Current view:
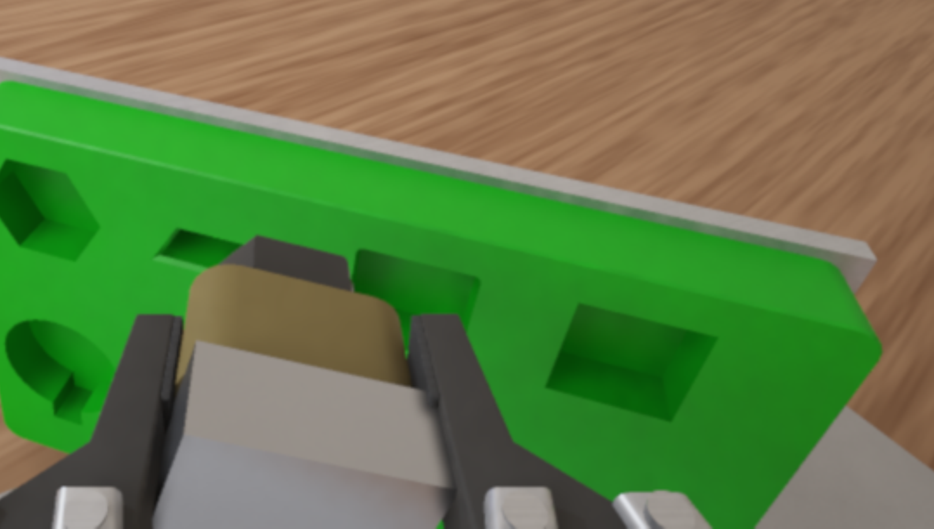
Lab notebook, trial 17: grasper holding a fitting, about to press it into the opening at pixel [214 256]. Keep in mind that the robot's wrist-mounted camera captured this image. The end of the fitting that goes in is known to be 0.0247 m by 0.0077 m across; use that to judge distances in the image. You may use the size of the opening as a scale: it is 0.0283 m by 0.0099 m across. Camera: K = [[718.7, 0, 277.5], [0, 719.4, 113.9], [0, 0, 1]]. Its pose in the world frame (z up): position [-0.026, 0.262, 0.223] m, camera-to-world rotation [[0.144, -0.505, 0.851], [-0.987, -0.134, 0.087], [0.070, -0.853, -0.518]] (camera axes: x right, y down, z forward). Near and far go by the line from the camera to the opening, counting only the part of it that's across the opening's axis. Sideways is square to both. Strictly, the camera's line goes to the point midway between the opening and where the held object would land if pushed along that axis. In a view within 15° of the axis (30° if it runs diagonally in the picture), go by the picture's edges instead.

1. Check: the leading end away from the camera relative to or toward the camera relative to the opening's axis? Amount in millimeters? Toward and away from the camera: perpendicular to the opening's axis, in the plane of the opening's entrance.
Toward, 35 mm

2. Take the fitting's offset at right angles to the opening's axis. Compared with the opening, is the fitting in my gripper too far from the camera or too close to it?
It's too close to the camera.

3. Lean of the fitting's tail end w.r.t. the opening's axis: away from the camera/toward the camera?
Toward

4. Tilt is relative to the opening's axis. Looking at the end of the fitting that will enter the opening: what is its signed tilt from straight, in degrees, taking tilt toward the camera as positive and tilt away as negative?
-7.3°

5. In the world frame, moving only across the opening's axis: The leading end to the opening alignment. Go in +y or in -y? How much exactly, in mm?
+y, 23 mm

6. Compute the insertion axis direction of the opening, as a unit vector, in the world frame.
[0.99, -0.14, 0.00]

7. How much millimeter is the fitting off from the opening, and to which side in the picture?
14 mm to the right

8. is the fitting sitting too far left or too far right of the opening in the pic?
too far right

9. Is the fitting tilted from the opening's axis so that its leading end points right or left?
Left

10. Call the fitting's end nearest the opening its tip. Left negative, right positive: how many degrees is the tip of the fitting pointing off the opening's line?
-14.7°

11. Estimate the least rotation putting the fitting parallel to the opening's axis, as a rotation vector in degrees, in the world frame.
[0, -3, -16]

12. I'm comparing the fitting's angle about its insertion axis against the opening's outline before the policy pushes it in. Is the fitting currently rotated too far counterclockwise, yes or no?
No.

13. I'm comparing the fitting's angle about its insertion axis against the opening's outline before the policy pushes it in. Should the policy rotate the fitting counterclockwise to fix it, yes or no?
Yes.

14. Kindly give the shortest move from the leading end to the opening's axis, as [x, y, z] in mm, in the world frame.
[3.3, 23.3, -29.2]

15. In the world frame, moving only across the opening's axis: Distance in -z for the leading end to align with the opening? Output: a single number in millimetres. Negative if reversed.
29

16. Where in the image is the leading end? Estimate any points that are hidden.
(294, 261)

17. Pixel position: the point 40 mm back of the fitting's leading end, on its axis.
(300, 478)

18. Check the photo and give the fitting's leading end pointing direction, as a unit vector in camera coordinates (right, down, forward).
[0.00, -0.48, 0.88]

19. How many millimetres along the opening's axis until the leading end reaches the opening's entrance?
26 mm

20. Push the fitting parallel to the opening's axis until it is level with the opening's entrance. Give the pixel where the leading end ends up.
(328, 176)

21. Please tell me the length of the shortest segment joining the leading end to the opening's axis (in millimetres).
37 mm
